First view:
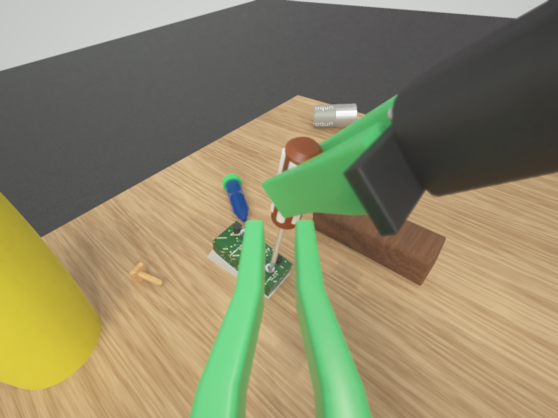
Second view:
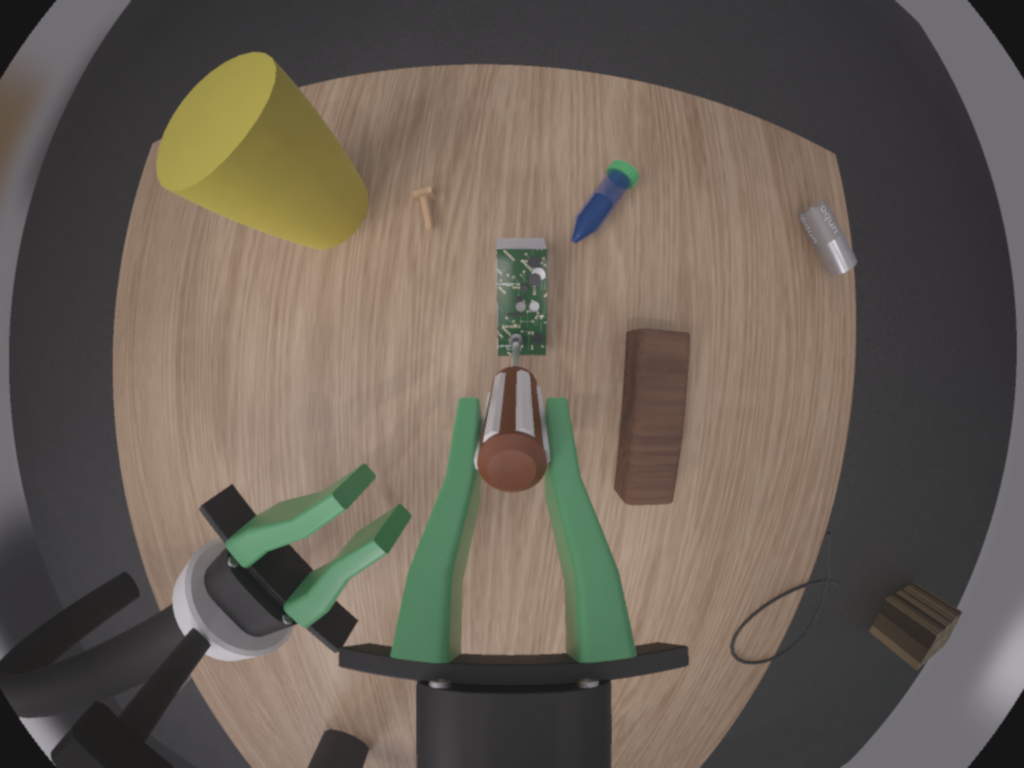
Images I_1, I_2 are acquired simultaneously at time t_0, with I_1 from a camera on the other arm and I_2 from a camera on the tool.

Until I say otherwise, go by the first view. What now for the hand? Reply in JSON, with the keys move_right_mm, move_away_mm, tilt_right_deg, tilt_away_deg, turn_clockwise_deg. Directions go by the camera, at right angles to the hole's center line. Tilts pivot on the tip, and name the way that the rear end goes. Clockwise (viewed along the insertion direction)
{"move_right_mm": -1.2, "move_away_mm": 0.5, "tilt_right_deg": 0, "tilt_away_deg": 1, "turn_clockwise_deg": 0}
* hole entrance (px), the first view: (270, 267)
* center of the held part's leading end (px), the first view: (271, 266)
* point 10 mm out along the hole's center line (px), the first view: (271, 262)
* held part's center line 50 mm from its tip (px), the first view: (280, 234)
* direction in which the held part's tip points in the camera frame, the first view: [-0.14, 0.58, 0.80]
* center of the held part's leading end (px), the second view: (516, 344)
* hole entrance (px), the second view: (516, 340)
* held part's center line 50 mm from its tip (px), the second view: (515, 371)
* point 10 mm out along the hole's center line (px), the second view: (516, 345)
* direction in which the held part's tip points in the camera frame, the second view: [0.02, -0.35, 0.94]
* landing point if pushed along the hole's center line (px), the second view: (516, 342)
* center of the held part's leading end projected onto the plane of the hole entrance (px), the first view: (271, 268)
